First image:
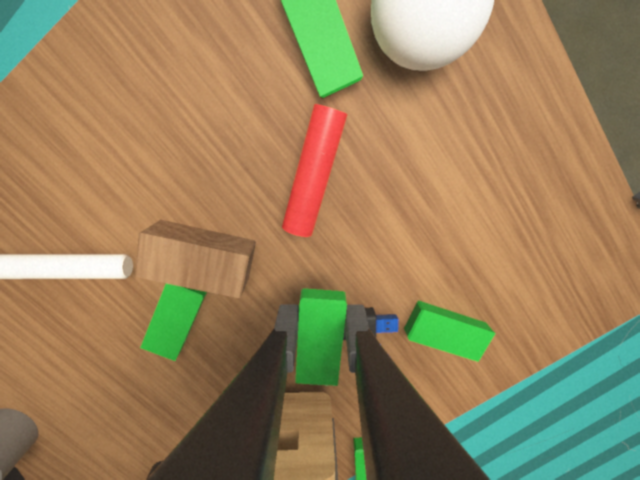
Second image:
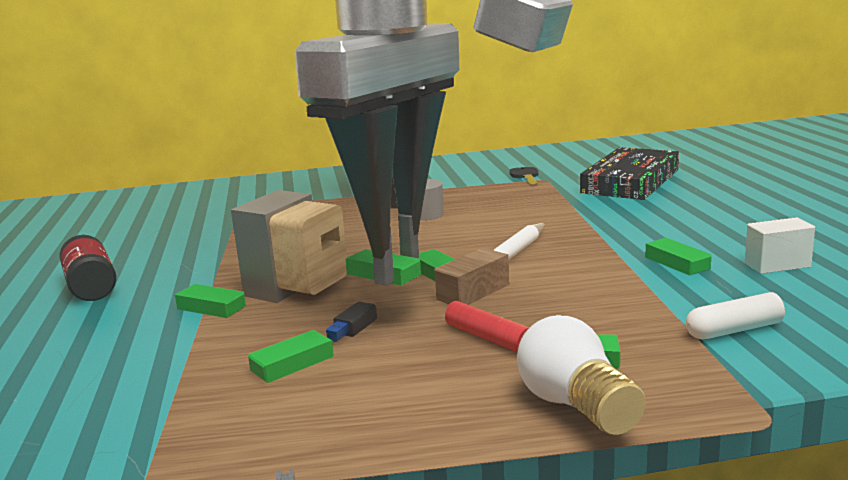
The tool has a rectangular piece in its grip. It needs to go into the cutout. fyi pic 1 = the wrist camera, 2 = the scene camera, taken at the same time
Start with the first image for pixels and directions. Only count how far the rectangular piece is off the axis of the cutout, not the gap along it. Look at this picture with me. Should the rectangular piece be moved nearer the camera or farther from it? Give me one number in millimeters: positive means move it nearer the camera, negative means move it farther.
+3.0 mm
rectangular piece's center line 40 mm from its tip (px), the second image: (406, 271)
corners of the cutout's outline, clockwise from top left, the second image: (320, 235), (338, 226), (340, 241), (322, 251)
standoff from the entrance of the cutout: 33.1 mm
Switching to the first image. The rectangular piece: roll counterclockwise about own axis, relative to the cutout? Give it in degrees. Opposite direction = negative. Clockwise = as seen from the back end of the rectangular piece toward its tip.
-2
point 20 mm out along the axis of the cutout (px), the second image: (355, 242)
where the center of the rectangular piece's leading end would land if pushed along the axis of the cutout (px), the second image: (313, 254)
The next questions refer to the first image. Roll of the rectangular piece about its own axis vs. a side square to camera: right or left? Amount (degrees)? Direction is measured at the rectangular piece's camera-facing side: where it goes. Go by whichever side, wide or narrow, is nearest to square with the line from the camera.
right, 2 deg
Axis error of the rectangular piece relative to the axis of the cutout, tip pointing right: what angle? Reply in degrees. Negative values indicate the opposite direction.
-4
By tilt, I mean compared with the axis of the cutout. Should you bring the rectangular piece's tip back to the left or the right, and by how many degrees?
The right, 4°
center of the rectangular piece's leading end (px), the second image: (355, 261)
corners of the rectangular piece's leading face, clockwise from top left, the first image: (298, 370), (335, 372), (335, 385), (297, 383)
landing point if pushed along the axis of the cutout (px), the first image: (317, 432)
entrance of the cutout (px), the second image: (330, 238)
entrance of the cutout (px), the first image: (278, 440)
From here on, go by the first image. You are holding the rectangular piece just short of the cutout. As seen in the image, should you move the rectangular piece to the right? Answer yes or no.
No
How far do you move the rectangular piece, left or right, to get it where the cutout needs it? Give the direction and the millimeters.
19.4 mm left
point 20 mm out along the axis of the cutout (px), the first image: (276, 408)
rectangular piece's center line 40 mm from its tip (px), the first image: (322, 303)
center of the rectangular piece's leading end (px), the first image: (316, 378)
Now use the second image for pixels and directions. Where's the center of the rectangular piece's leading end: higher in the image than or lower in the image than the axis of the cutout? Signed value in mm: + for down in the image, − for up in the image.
+12.0
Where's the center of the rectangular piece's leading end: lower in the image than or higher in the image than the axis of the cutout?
lower
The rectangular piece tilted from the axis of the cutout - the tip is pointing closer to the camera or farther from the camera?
farther
